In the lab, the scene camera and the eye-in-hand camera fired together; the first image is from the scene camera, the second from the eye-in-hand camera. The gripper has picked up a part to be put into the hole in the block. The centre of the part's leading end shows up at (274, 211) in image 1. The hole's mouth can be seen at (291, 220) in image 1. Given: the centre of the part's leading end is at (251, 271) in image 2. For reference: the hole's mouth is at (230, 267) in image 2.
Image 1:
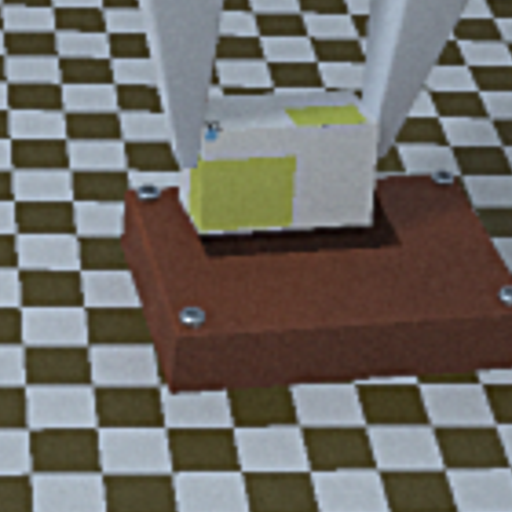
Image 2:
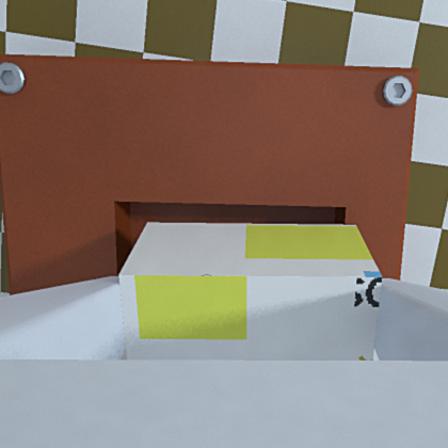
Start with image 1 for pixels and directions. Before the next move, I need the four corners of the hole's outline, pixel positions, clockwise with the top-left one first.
(182, 194), (370, 184), (403, 246), (206, 258)

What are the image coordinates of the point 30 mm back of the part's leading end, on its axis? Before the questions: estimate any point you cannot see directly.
(280, 113)

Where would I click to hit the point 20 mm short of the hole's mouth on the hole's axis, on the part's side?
(299, 160)

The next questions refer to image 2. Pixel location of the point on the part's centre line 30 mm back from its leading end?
(251, 330)

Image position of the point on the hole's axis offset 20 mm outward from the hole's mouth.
(226, 289)

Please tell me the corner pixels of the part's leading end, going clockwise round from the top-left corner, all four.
(147, 222), (355, 224), (347, 316), (154, 315)

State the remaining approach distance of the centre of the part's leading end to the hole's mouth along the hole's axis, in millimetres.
3 mm

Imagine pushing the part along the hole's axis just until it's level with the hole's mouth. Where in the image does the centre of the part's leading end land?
(251, 268)

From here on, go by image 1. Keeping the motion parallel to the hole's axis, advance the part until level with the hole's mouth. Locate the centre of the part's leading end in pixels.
(273, 221)

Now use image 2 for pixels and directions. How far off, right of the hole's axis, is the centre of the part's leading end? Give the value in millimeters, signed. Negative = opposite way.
6

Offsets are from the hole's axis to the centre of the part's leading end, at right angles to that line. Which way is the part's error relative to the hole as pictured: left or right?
Right

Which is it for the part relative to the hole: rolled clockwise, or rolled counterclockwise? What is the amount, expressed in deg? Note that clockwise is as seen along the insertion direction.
Counterclockwise, 1°

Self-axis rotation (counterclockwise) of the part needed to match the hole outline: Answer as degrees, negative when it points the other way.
-1

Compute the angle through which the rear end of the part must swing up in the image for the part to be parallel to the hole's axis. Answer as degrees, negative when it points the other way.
9

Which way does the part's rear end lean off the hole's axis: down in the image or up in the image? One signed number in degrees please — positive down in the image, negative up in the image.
9

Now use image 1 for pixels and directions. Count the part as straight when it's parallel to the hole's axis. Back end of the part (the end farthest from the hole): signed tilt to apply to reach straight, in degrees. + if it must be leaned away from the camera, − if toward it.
-9°
